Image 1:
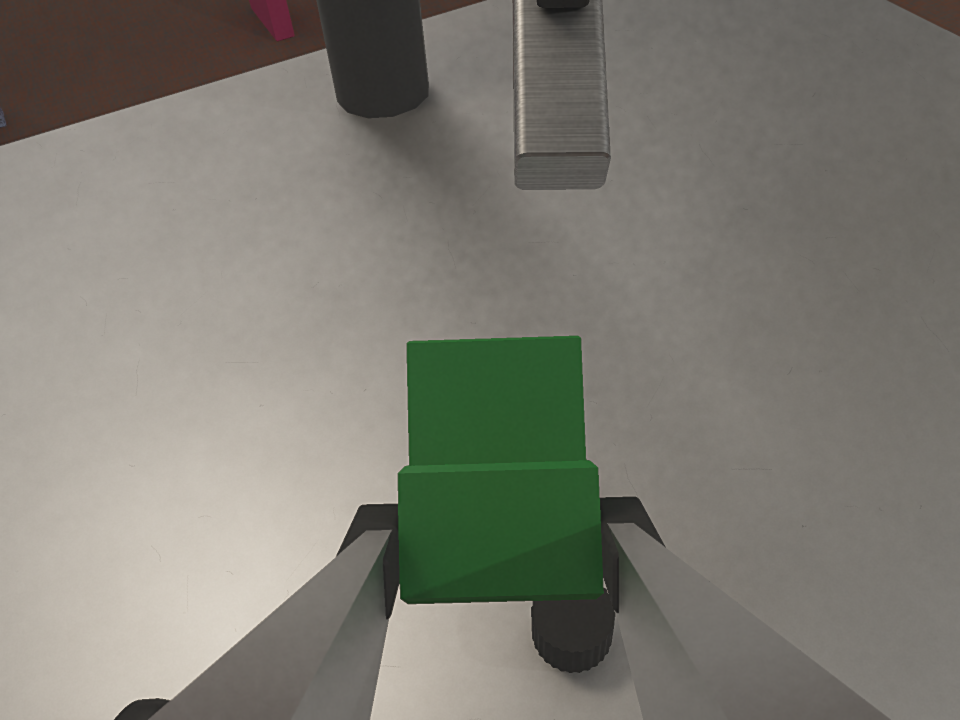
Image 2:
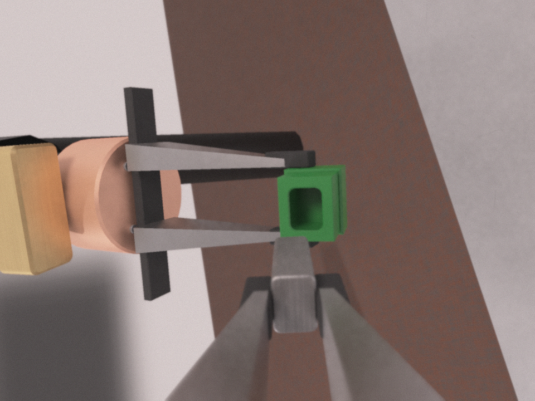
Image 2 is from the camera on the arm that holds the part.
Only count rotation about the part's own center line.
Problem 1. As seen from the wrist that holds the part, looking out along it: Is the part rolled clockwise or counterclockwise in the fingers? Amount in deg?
0 deg
